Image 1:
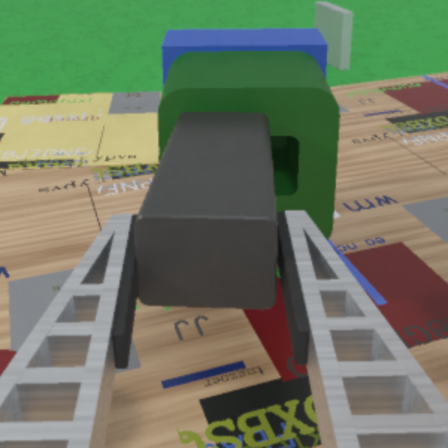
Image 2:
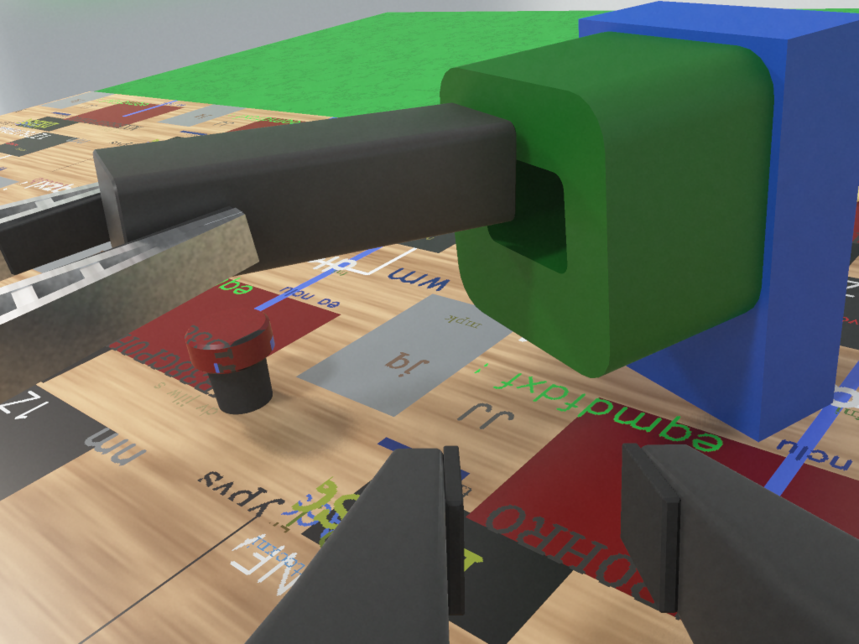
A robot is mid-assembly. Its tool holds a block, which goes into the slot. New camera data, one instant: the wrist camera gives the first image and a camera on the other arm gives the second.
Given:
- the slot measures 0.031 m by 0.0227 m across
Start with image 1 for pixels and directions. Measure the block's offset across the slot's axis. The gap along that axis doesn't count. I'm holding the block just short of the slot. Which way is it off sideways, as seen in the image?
Left.
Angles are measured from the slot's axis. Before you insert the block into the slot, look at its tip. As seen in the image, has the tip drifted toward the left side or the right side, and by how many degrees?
The right side, 2.4 degrees
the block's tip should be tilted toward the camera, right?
yes
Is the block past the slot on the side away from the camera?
No
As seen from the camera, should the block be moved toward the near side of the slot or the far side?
far
